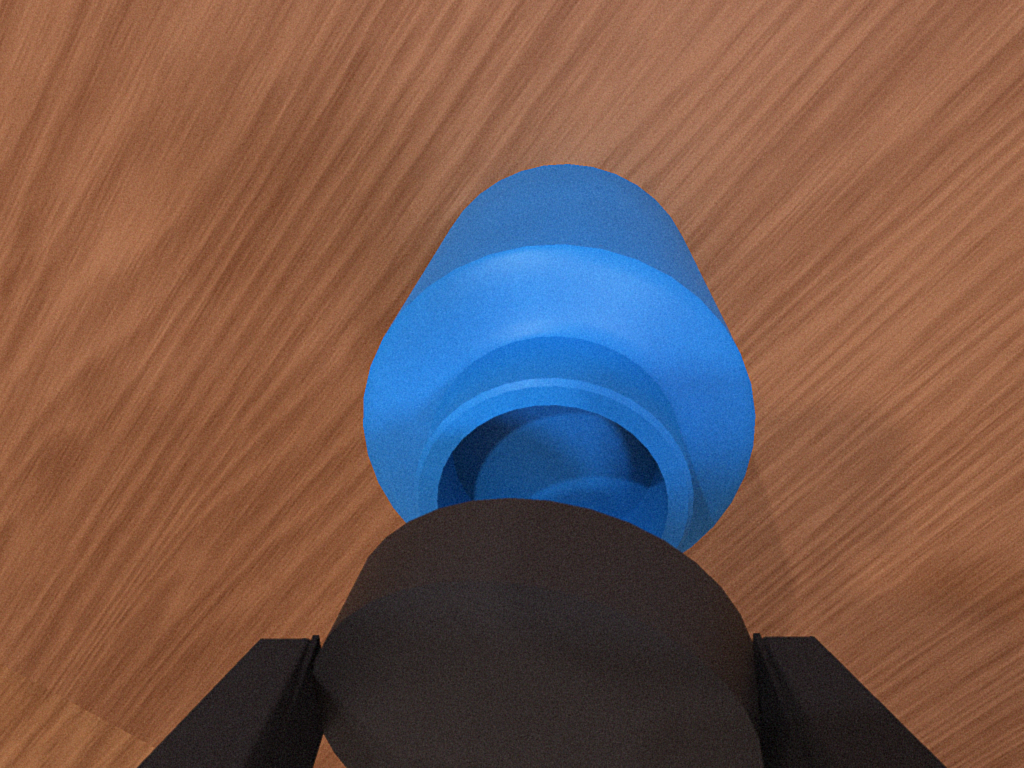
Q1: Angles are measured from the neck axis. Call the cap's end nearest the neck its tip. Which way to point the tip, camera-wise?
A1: Away from the camera.
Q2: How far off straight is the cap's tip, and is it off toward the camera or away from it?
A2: 7°, toward the camera
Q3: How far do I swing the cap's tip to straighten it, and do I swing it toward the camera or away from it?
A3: 7°, away from the camera
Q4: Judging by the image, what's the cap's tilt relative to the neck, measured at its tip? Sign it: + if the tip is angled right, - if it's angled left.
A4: 7°
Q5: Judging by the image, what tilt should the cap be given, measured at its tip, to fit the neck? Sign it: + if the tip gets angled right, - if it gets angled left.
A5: -7°
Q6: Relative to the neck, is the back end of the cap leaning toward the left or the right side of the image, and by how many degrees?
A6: Toward the left side, 7 degrees
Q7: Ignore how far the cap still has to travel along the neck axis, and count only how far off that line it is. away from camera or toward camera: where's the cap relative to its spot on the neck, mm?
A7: away from camera, 2.0 mm
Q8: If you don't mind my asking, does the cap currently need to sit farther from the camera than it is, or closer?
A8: closer
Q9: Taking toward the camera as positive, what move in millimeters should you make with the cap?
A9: 2.0 mm
